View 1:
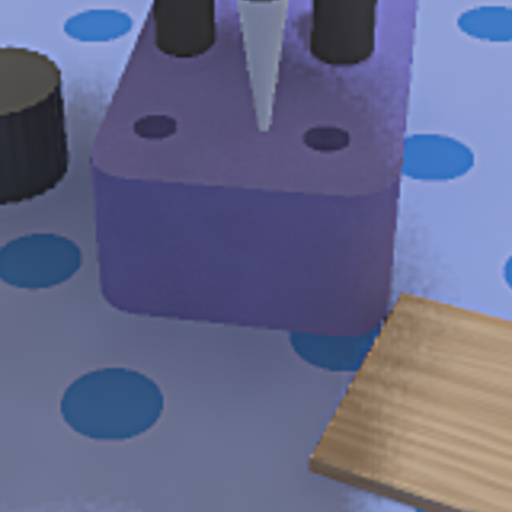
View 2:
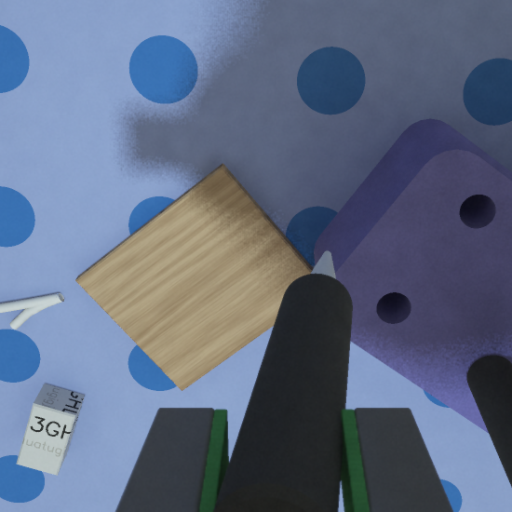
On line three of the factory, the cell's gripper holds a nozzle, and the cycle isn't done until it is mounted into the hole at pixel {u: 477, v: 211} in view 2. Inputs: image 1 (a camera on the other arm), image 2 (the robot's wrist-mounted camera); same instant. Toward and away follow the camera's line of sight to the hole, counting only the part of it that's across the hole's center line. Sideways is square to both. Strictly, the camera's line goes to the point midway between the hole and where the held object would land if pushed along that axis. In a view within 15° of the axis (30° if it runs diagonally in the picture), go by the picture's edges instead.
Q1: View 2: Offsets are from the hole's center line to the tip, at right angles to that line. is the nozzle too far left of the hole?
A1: yes
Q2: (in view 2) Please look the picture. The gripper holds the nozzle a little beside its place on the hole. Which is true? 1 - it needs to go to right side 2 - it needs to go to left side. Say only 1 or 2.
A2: 1
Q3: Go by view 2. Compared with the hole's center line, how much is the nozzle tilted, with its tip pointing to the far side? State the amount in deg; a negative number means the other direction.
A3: 7
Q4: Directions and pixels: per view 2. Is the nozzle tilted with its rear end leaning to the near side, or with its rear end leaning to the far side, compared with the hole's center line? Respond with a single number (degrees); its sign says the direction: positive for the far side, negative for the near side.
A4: -7
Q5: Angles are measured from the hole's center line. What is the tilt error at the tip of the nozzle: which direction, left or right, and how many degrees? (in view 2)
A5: Right, 4°
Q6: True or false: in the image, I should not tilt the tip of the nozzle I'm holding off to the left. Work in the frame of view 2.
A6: False
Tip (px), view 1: (263, 127)
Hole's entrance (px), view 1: (155, 126)
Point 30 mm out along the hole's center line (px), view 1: (150, 7)
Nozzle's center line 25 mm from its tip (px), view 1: (262, 20)
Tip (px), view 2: (327, 254)
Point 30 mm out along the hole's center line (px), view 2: (509, 253)
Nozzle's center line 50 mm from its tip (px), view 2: (310, 338)
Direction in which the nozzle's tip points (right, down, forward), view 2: [0.12, -0.21, 0.97]
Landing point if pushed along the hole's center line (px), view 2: (322, 221)
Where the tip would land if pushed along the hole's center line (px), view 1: (262, 226)
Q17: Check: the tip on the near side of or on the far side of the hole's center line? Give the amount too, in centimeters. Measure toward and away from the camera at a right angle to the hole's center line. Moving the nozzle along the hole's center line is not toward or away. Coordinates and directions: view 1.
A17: Near side, 3.80 cm
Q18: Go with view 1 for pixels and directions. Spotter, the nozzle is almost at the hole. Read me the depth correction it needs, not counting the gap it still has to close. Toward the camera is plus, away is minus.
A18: -38.0 mm
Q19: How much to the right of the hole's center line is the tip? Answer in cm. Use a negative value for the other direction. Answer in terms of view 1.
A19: 2.21
